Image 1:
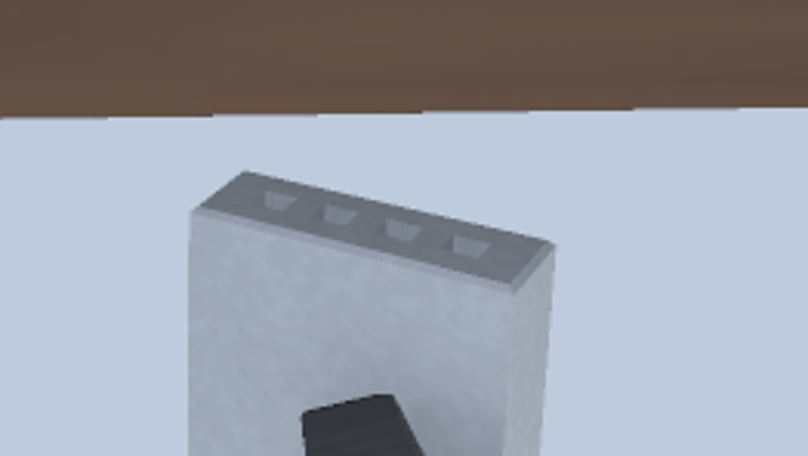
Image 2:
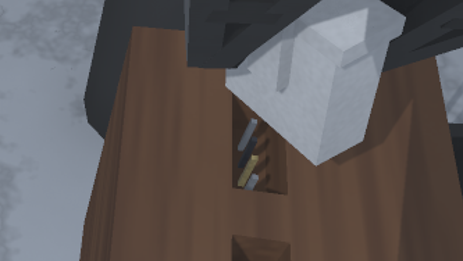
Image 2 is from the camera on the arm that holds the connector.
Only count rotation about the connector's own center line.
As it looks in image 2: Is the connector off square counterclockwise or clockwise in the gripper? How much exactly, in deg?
counterclockwise, 25°
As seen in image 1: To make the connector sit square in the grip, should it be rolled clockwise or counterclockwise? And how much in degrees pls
counterclockwise, 25°
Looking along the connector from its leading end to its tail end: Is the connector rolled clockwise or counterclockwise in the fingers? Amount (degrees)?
clockwise, 25°
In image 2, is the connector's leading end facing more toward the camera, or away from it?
away
